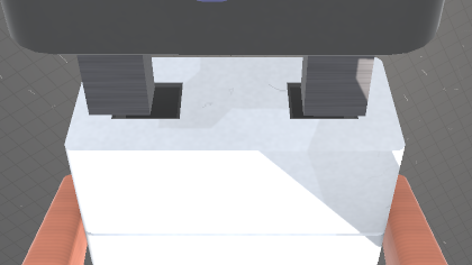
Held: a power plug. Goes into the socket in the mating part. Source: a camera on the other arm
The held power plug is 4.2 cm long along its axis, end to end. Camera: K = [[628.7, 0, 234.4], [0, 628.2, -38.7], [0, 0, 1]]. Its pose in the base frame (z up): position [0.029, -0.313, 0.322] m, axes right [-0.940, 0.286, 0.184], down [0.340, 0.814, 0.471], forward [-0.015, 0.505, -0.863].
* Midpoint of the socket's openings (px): [234, 100]
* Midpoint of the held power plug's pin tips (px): [227, 104]
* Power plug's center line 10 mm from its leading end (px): [225, 31]
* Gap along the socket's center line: 10 mm
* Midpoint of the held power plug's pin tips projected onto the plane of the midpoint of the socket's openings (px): [227, 163]
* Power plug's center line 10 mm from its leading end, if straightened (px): [226, 32]
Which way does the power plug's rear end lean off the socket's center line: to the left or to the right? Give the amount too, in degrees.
Left, 1°
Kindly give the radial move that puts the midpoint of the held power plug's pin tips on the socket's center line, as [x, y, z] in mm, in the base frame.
[-2.7, -0.2, -9.4]
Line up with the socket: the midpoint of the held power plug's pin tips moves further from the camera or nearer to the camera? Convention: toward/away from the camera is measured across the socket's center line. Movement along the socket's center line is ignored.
Further
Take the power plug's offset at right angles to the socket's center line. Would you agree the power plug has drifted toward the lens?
Yes
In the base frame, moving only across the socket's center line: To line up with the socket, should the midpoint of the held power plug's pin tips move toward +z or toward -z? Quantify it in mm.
-z, 9 mm
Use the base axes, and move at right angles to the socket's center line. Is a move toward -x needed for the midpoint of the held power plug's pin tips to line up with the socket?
Yes
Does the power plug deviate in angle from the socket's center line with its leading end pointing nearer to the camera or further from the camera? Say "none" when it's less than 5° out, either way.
none
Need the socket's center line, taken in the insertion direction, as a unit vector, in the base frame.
[0.27, 0.96, -0.10]
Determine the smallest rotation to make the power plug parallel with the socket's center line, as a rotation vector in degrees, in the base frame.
[0, 0, -1]
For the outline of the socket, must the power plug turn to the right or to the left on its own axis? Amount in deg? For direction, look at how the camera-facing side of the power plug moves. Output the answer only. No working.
Right, 1°
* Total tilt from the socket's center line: 1°
